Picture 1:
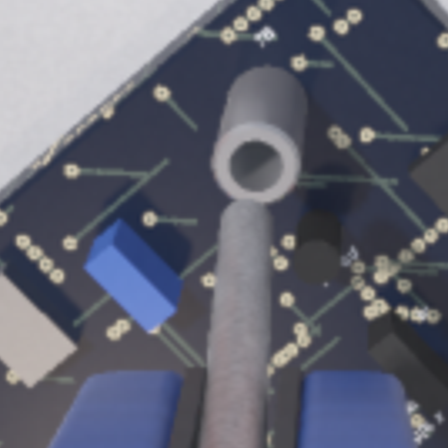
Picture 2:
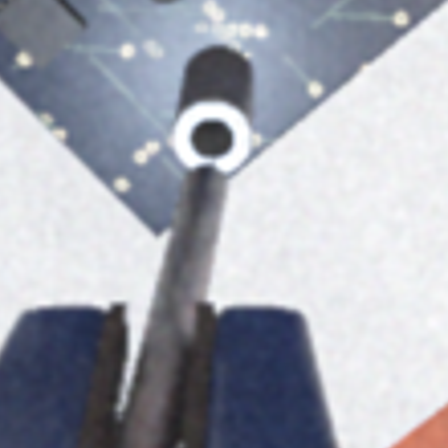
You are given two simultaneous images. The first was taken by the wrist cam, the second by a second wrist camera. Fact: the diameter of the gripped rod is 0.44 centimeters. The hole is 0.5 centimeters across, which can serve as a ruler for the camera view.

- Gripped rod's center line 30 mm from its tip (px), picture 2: (159, 386)
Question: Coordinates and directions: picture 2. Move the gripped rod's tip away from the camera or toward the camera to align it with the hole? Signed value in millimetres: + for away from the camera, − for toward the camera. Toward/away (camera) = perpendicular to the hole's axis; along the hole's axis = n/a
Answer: 0.5
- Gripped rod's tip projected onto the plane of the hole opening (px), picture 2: (211, 134)
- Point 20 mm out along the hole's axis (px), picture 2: (200, 243)
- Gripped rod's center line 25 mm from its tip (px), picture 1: (236, 389)
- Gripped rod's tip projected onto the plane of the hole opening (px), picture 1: (256, 171)
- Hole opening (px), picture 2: (212, 138)
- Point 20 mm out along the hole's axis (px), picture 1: (236, 273)
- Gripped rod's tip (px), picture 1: (246, 223)
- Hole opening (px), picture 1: (256, 166)
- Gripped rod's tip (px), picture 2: (206, 183)
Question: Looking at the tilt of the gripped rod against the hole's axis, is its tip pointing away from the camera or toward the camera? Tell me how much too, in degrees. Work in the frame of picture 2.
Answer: Toward, 0.5°
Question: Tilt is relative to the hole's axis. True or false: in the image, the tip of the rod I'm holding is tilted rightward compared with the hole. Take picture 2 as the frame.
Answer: True
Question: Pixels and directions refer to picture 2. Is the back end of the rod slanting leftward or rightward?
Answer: It slants leftward.
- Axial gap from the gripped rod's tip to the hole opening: 10.3 mm
